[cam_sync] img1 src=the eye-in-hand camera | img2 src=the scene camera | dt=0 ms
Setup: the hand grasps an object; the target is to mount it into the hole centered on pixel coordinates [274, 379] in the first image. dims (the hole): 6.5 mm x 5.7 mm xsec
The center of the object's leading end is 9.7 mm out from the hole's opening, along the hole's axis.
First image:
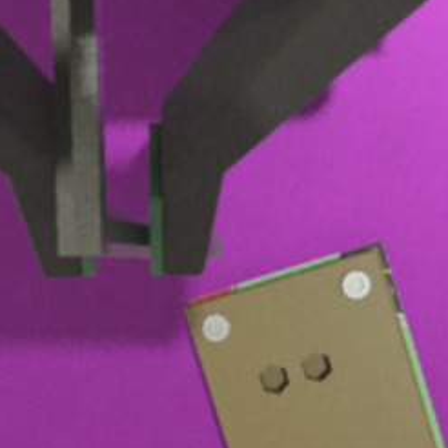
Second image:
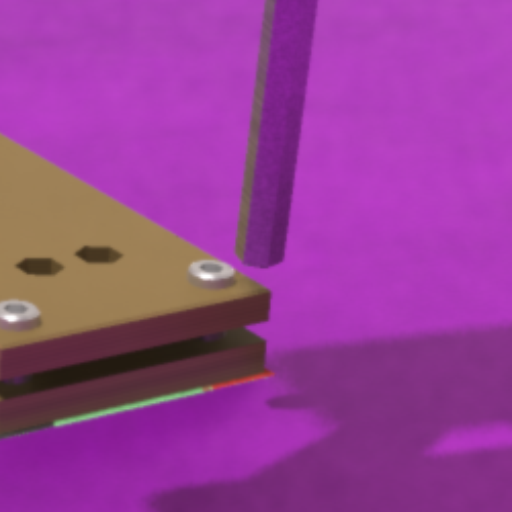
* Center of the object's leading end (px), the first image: (209, 245)
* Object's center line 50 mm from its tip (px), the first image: (144, 237)
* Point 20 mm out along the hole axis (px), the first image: (261, 396)
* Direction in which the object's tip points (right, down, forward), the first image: [0.17, -0.09, 0.98]
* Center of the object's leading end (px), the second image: (258, 259)
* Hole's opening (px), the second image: (98, 254)
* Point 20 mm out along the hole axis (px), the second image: (108, 107)
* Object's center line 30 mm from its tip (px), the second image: (288, 23)
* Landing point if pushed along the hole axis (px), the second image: (251, 333)
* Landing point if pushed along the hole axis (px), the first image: (218, 243)

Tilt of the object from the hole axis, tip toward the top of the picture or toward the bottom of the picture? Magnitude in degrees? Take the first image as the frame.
Down, 3°

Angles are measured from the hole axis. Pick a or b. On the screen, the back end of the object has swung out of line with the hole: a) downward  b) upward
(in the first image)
b

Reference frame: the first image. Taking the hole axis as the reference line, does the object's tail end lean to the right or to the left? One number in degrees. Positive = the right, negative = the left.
-1

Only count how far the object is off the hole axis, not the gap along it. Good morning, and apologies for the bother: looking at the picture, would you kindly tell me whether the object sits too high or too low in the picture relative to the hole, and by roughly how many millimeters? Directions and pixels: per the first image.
Too high, by 27.1 mm

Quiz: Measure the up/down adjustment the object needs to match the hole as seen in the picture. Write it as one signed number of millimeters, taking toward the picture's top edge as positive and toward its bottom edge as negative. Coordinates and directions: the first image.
-27.1 mm

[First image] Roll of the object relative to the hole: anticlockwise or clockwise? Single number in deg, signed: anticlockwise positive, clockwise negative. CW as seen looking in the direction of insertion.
-16

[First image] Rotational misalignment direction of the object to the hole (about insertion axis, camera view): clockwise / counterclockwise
clockwise
